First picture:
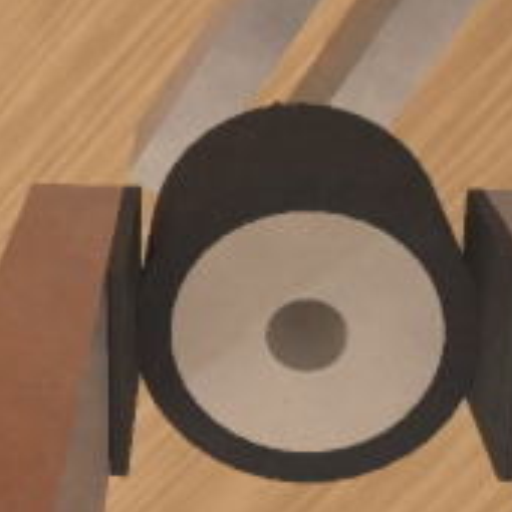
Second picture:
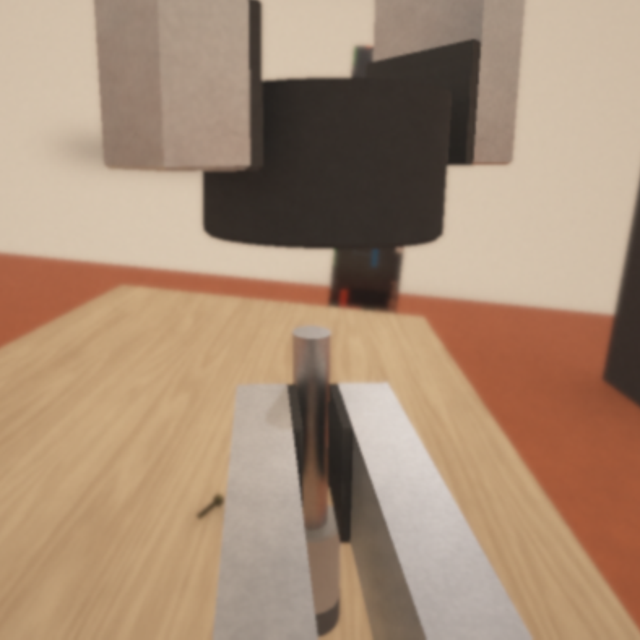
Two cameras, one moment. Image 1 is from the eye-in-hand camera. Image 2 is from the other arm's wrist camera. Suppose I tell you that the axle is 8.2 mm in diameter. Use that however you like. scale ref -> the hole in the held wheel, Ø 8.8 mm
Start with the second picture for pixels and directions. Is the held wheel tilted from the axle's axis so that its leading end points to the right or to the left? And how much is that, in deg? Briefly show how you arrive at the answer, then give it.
Leading end at (320, 233)
20 mm back along its center line: (323, 105)
If it were straight, that would be at (321, 104)
The difference has a component of 1.4 px to the right
At about 6.54 px/mm, that's 1.4 / 6.54 = 0.2 mm
Its rear end leans asin(0.2 / 20) = 1° that way, so its leading end points to the left
Answer: left, 1°
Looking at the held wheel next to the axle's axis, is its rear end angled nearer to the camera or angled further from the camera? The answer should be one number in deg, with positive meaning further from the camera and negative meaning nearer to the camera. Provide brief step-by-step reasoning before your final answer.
If it were straight, the held wheel would be seen about 82° from end-on
It's seen about 84° from end-on
Its rear end leans 84 - 82 = 2° further from the camera, so its leading end points nearer to the camera
Answer: 2
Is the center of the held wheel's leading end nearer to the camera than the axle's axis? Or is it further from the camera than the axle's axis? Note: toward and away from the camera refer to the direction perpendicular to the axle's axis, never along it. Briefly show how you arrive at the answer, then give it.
The second picture: leading end at (320, 233), axle at (311, 332)
The first picture: leading end at (296, 237), axle at (197, 268)
Let g be the gap along the axis, d the offset away from the second picture's camera, and s the offset to the right in the second picture
s ≈ 1.3 mm
In the second picture it looks 15.6 mm out along the axis: 0.94 g + 0.33 d = 15.6
In the first picture it looks 12.5 mm across the axis (right is positive): -0.6 d - 0.8 s = 12.5
Solving: g = 24.5 mm, d = -22.6 mm
Answer: nearer
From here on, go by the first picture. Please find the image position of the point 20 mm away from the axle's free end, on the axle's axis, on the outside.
(195, 344)
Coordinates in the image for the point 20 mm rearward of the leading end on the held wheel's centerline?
(306, 331)
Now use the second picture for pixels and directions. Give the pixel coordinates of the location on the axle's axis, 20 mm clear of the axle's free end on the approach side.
(312, 239)
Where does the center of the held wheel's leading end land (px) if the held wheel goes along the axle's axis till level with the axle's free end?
(318, 376)
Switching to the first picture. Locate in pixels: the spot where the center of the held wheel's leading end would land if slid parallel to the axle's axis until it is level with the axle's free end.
(282, 159)
